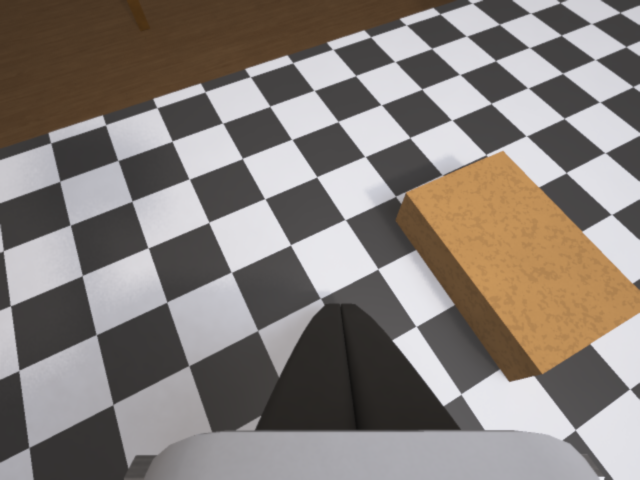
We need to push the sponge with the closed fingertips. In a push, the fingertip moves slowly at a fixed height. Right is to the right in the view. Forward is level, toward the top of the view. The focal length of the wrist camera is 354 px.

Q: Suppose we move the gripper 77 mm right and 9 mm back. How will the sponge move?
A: It slides, and turns counterclockwise by about 20° (seen from above).

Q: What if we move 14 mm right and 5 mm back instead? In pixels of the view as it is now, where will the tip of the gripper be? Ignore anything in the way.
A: (372, 317)

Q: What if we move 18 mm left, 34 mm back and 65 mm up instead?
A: (281, 365)

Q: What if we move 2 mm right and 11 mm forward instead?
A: (344, 283)

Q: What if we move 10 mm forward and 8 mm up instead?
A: (340, 277)

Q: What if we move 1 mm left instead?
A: (338, 306)
